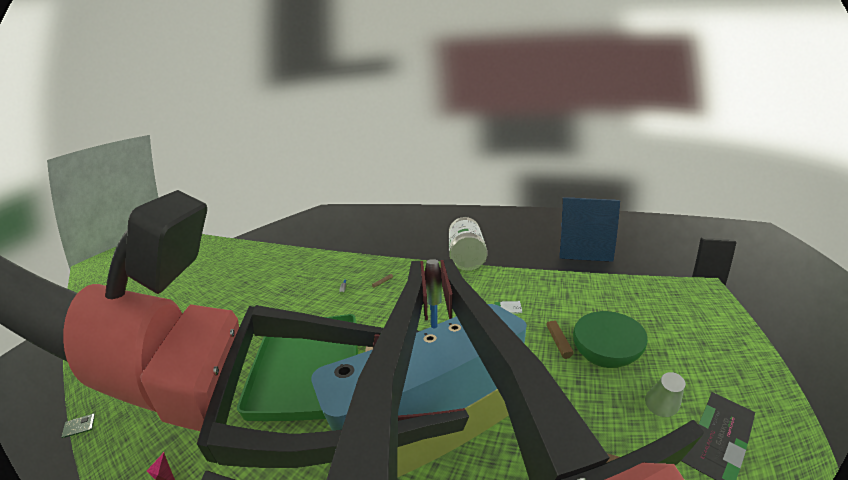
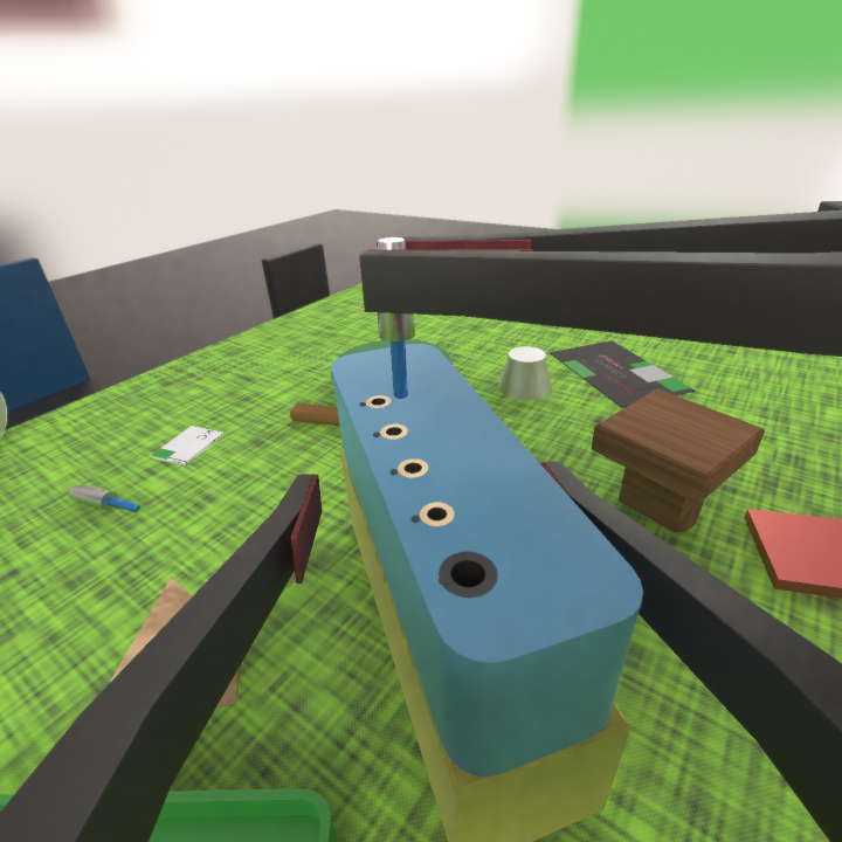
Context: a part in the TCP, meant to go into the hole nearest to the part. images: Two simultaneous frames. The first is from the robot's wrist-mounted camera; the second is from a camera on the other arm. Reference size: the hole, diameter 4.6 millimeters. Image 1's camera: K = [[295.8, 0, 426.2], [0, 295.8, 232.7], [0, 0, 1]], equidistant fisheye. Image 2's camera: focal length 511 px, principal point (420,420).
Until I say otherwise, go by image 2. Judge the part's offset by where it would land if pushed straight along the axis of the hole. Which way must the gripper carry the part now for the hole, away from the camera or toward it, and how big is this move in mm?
Toward the camera, 2 mm.
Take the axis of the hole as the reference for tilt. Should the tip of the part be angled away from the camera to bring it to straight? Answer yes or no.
yes
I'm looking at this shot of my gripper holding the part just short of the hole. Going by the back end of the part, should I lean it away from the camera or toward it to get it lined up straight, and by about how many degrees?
Toward the camera, 2°
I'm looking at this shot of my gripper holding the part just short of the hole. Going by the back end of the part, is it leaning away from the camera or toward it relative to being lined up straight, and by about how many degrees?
Away from the camera, 2°
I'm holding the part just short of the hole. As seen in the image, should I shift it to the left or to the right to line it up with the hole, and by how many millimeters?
To the left, 3 mm
